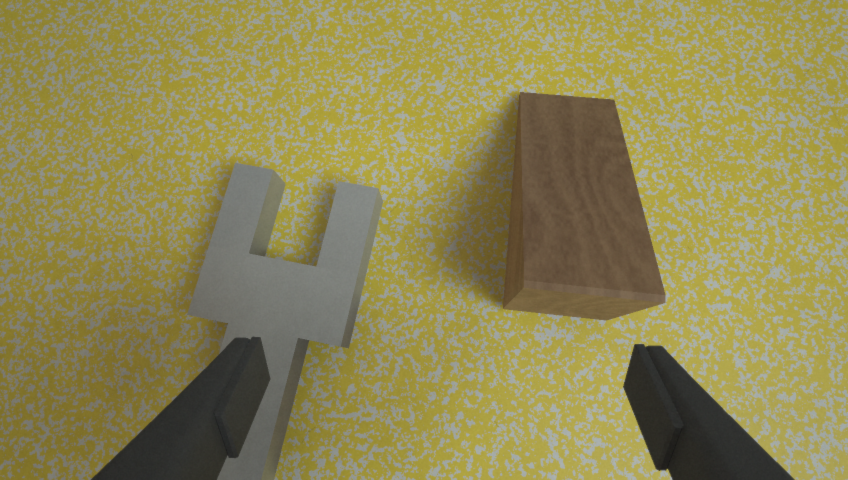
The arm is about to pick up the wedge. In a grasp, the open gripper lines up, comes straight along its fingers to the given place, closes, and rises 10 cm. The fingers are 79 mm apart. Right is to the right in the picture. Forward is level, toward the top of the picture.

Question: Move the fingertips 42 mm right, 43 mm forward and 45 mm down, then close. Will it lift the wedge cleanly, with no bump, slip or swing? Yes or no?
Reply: Yes
